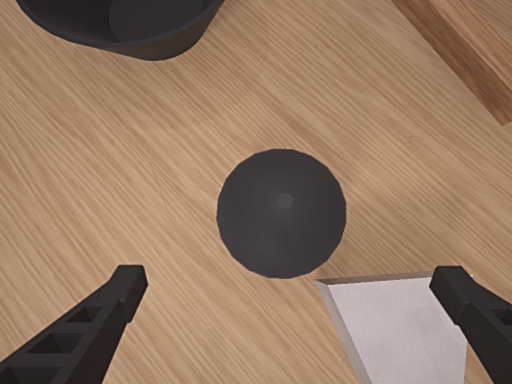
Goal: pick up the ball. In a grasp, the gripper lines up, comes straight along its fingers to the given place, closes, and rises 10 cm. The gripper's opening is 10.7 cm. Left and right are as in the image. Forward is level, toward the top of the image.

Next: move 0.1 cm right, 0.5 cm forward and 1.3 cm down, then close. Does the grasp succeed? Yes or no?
No
